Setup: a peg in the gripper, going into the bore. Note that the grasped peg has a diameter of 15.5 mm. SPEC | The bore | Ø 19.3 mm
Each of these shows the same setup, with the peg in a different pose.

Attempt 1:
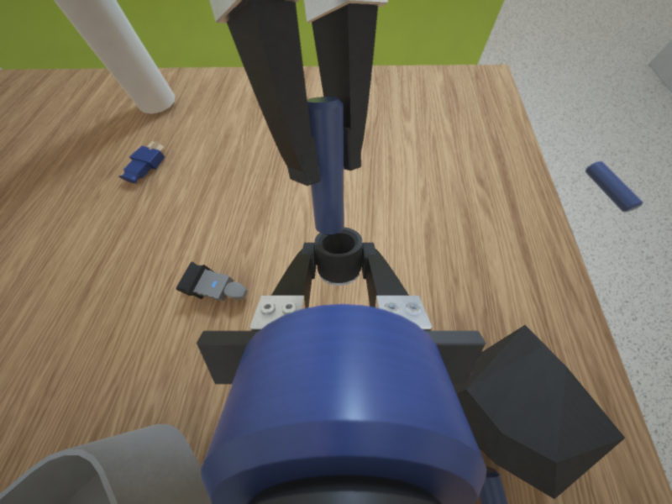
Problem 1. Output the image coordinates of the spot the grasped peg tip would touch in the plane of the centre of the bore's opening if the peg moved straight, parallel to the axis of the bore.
(330, 244)

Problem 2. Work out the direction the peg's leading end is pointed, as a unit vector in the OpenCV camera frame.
[0.03, 0.76, 0.65]

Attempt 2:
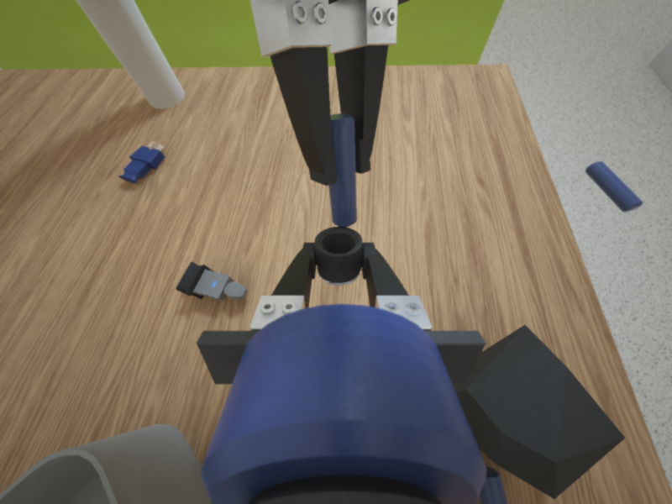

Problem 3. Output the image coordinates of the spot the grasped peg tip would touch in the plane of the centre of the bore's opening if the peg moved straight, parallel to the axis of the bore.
(344, 222)

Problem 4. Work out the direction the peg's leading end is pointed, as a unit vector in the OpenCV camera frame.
[0.08, 0.76, 0.65]

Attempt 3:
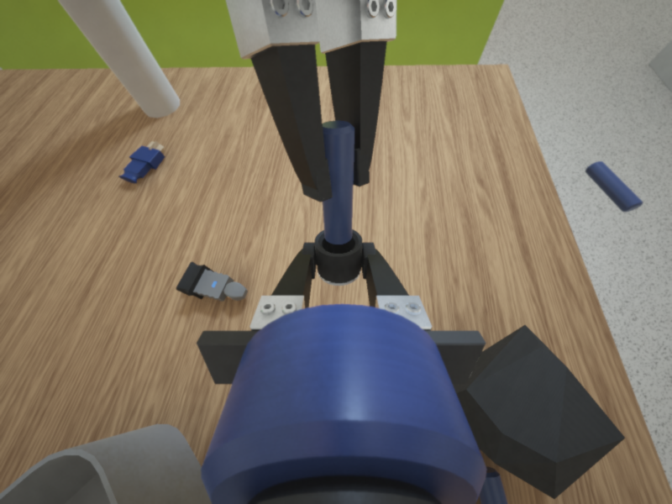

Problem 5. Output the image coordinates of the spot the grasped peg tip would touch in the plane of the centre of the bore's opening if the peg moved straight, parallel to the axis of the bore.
(338, 240)

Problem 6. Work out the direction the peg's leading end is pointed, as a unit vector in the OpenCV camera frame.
[0.03, 0.75, 0.66]

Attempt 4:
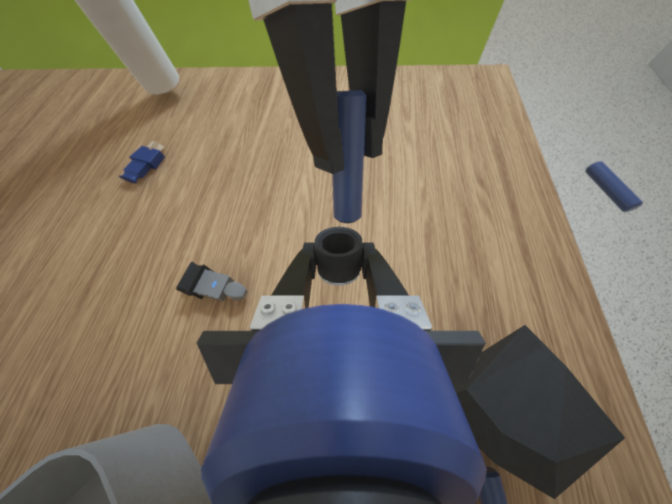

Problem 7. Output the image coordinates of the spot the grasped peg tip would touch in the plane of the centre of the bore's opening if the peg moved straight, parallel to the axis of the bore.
(347, 235)

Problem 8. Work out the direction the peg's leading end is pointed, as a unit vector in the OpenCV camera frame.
[0.02, 0.83, 0.55]

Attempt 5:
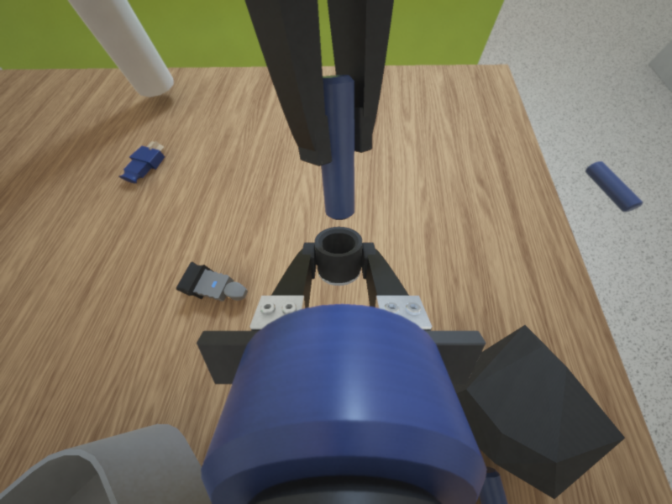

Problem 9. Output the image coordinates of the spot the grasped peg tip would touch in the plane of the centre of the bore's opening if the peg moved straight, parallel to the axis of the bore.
(340, 240)

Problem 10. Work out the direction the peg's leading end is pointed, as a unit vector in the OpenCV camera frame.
[0.06, 0.78, 0.63]

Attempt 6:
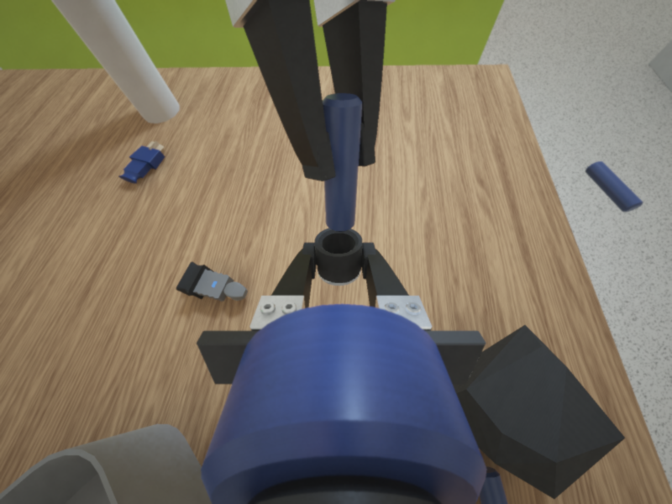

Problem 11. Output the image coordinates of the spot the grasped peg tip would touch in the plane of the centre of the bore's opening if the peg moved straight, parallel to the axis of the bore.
(340, 242)

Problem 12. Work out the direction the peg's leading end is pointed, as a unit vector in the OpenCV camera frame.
[0.00, 0.73, 0.68]
